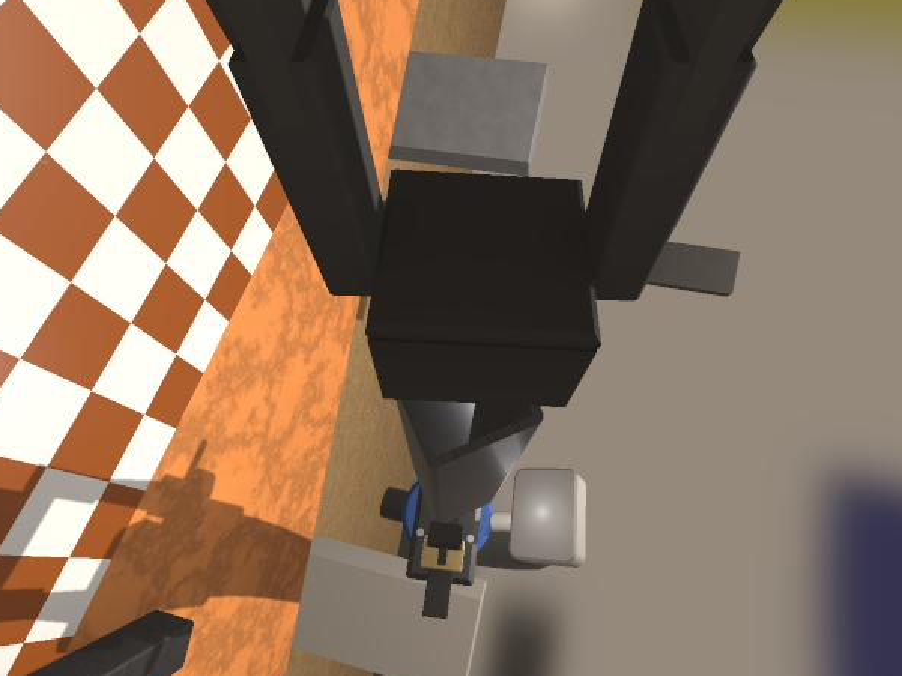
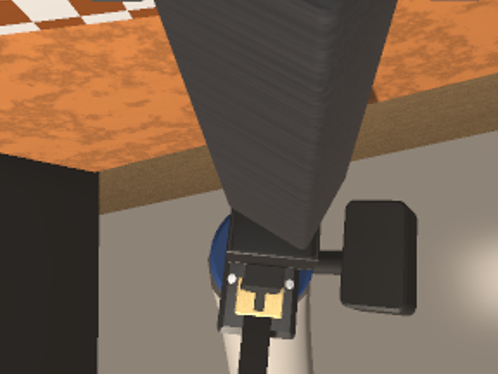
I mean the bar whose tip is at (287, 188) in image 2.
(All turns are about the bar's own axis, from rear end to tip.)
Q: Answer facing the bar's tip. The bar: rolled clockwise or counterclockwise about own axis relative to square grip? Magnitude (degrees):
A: 30.6 deg counterclockwise
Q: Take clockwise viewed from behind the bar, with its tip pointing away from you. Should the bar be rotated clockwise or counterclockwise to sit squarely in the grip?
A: Counterclockwise
